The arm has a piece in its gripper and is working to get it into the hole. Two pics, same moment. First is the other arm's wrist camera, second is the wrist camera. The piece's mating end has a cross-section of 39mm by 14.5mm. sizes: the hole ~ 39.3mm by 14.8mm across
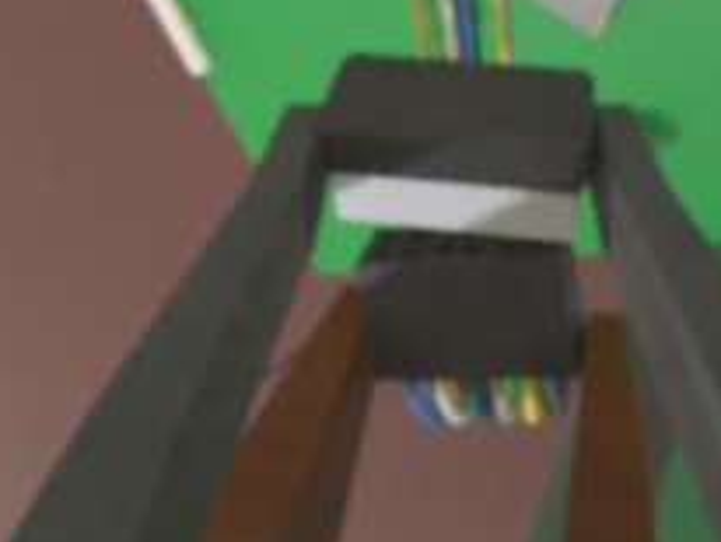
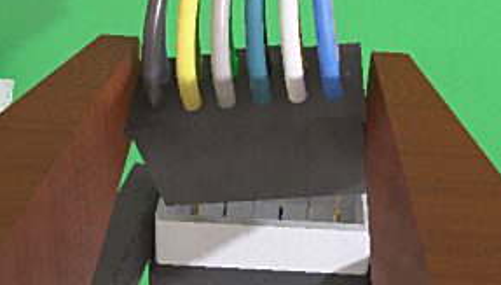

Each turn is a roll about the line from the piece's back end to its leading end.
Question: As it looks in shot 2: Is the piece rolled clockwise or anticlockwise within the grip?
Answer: Anticlockwise
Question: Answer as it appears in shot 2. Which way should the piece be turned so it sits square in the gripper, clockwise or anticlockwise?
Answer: Clockwise
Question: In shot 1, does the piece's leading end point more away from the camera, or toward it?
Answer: Toward
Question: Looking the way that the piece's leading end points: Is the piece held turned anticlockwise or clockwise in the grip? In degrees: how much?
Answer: Anticlockwise, 1.6°
